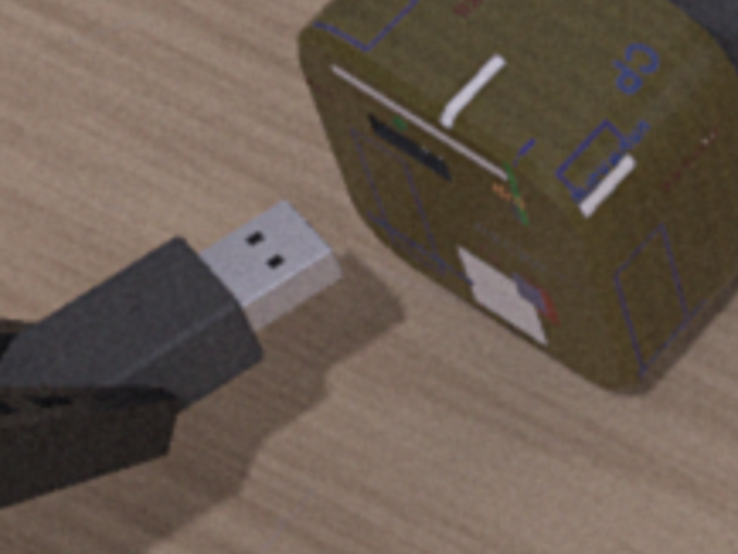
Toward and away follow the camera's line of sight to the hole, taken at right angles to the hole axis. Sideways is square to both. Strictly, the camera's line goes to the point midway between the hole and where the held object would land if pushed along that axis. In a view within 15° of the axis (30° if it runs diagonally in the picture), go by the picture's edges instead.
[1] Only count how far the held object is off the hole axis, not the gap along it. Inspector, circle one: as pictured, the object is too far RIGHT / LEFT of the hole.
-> Left
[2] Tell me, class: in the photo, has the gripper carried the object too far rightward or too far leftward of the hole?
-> It has carried it too far leftward.
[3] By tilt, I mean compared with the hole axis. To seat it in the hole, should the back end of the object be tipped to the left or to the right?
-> right
